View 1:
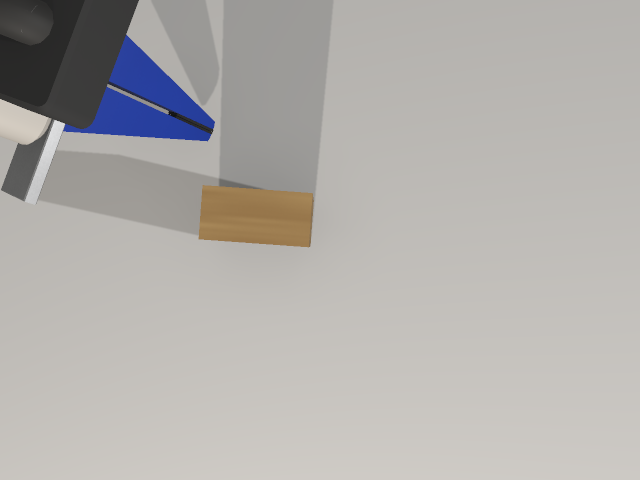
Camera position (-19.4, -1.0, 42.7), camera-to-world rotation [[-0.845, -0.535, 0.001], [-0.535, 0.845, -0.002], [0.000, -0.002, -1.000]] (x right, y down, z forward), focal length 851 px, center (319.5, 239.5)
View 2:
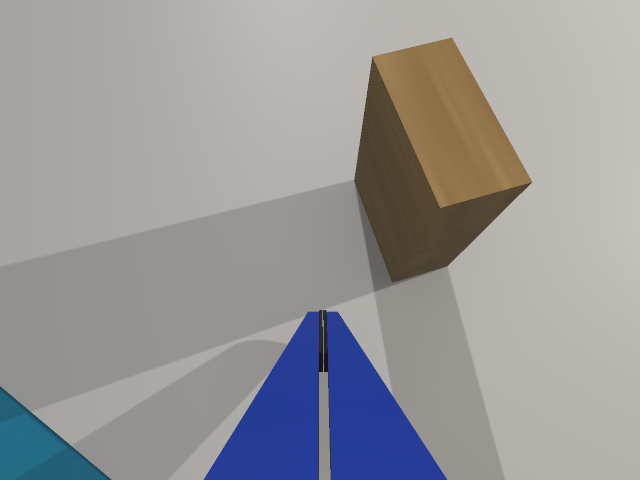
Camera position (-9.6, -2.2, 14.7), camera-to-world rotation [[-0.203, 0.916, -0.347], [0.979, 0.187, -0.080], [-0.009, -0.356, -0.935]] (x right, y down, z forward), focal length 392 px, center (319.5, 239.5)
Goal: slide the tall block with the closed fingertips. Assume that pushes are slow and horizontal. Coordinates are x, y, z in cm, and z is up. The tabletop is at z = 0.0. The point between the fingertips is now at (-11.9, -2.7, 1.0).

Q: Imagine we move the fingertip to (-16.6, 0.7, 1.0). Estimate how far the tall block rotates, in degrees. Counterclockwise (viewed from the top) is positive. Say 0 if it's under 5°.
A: 53

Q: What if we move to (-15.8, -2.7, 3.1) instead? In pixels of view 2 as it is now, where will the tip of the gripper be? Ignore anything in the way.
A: (346, 191)
